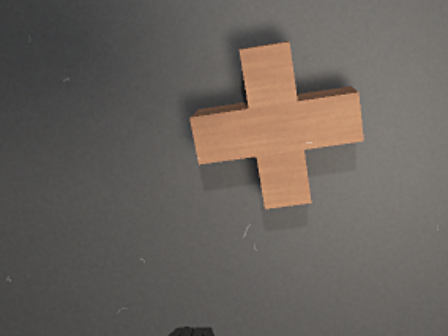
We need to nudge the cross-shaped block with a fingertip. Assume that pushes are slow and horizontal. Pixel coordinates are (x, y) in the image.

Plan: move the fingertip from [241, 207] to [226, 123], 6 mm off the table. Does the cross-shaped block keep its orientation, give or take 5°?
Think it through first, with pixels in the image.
In the image, it goes mostly up.
The center of mass is at [277, 124].
The push's line passes left of the center of mass.
Pushing up, left of the center of mass, turns it clockwise.
Answer: No.
